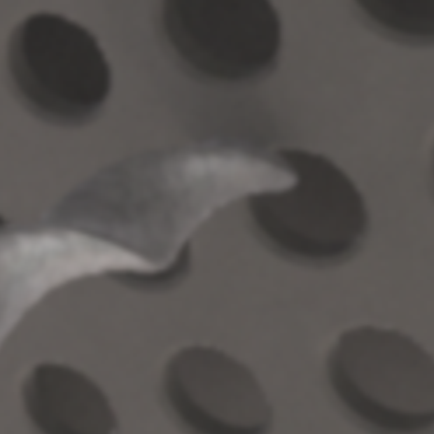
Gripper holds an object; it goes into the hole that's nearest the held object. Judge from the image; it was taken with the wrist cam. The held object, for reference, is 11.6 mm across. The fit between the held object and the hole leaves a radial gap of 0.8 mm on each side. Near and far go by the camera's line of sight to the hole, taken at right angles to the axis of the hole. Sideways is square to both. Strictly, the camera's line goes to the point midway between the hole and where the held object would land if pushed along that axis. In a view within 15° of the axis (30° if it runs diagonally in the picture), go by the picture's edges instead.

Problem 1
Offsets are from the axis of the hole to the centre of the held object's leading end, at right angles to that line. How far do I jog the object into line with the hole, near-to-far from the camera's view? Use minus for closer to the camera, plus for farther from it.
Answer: +0.8 mm

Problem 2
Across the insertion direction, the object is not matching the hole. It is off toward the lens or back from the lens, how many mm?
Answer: Toward the lens, 0.8 mm.

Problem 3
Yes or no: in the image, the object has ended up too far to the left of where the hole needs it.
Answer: Yes

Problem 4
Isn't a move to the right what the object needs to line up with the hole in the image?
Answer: Yes

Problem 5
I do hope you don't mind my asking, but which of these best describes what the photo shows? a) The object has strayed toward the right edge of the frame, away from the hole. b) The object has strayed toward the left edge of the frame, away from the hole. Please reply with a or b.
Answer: b

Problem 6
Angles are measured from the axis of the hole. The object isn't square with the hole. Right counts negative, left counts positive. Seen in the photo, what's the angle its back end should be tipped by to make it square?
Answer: -12°

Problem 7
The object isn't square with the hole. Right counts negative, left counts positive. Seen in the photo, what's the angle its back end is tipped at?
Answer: 12°

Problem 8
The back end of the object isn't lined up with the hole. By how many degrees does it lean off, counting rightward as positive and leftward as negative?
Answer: -12°

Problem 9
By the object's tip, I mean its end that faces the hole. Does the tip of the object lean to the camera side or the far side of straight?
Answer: It leans to the far side, by 5°.

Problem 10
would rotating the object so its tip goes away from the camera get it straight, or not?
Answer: no
